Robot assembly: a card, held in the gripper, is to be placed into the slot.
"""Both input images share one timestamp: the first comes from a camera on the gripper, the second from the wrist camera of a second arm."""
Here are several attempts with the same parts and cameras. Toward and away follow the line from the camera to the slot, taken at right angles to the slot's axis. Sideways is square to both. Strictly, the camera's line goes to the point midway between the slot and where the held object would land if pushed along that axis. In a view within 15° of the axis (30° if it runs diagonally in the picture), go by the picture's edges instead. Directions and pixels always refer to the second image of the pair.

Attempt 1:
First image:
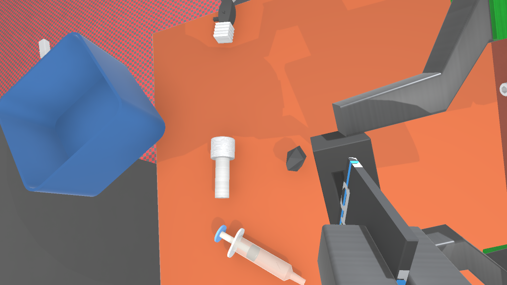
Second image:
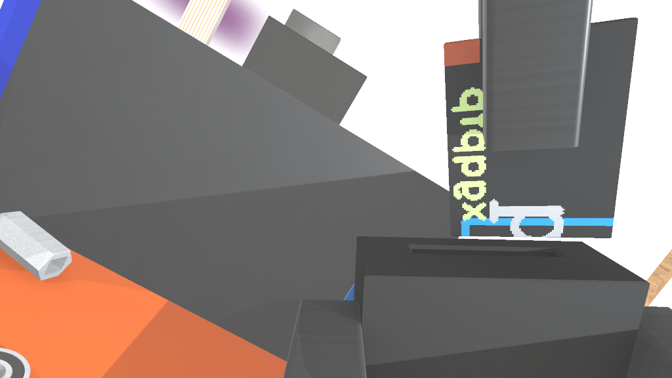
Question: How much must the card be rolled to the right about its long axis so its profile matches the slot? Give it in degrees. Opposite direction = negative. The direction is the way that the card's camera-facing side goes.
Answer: 18
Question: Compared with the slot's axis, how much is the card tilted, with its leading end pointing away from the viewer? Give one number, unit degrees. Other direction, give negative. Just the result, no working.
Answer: 10
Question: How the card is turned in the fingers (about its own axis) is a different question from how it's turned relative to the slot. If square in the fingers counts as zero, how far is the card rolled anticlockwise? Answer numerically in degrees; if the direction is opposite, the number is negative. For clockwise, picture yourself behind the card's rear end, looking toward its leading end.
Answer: 0
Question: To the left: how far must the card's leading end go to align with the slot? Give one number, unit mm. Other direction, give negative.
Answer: 6
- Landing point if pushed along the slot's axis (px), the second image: [522, 251]
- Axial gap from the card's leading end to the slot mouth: 3 mm

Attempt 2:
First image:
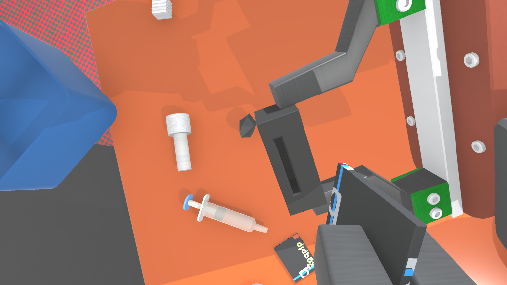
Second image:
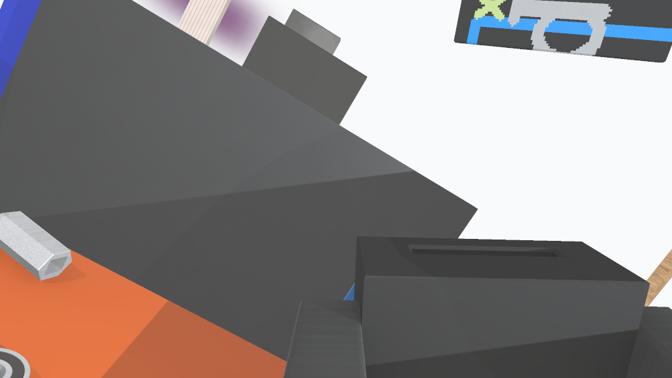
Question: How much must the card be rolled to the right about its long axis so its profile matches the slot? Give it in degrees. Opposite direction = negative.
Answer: 27
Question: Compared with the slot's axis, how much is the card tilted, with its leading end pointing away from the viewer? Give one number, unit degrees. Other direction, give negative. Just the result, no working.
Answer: 5
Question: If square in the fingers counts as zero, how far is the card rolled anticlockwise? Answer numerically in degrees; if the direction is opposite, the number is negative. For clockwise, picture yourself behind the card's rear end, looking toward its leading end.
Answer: -5
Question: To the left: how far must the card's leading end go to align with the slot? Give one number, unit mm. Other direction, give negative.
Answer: 5
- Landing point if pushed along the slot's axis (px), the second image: [513, 274]
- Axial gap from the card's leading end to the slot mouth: 31 mm

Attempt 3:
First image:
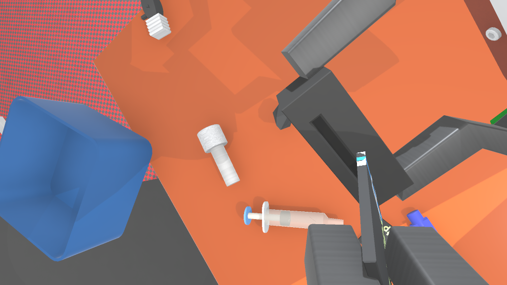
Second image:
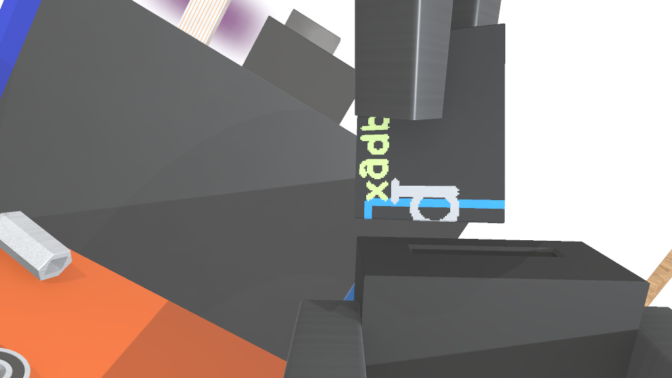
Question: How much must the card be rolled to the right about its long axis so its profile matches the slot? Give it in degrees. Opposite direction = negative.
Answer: 19
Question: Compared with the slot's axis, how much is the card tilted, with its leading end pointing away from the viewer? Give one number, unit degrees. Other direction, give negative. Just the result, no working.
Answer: -18
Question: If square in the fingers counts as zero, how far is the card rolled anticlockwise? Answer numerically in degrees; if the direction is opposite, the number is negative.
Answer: 24
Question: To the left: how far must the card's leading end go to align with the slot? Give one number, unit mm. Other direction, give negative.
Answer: -10
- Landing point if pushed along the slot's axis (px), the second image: [423, 249]
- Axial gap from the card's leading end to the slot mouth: 5 mm

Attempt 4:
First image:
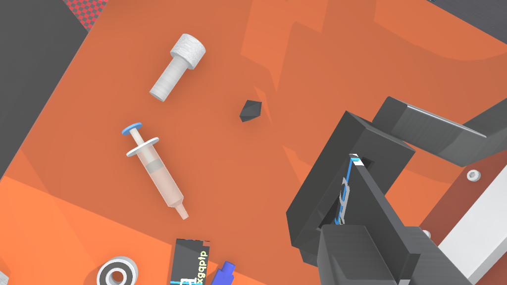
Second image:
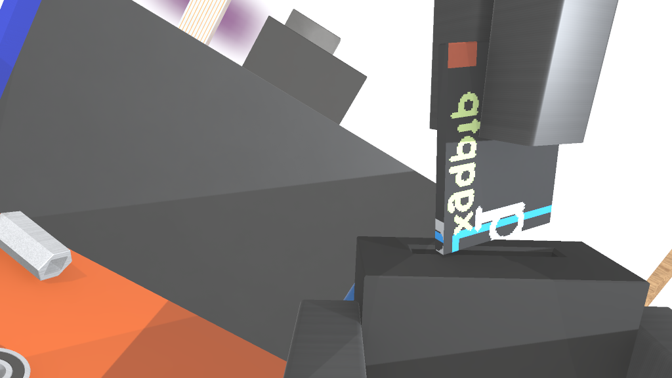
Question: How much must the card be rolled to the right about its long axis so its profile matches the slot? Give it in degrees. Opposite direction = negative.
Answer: -23
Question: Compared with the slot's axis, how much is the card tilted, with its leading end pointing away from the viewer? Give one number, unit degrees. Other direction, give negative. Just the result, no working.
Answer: 6
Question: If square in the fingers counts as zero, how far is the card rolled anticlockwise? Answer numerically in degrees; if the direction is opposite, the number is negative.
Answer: 0
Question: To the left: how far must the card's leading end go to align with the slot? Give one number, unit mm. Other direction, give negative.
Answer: 1
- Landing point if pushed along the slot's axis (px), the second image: [493, 246]
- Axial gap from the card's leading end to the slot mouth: 2 mm

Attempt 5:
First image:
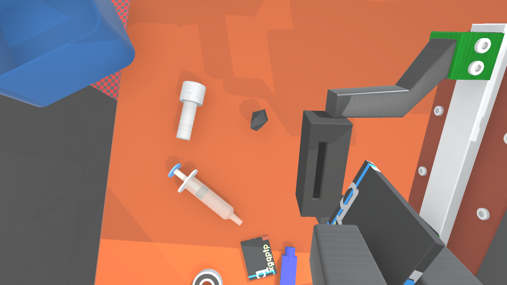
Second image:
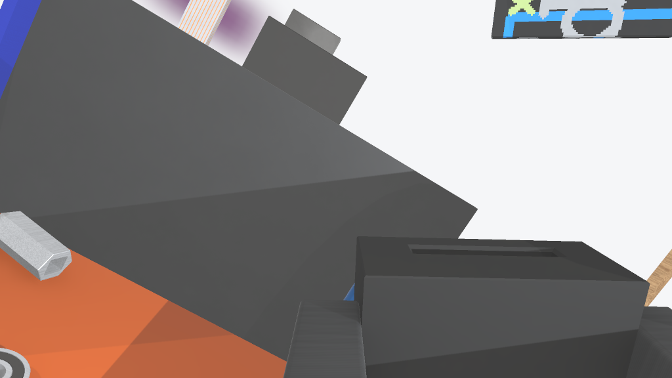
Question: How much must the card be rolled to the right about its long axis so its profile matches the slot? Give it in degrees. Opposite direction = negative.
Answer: 21
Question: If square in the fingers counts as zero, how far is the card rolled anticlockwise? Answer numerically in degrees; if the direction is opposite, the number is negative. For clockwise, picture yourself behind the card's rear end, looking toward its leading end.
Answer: -21
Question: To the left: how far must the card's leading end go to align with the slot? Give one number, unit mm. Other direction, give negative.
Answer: 8
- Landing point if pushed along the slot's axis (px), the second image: [539, 249]
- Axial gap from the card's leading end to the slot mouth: 34 mm
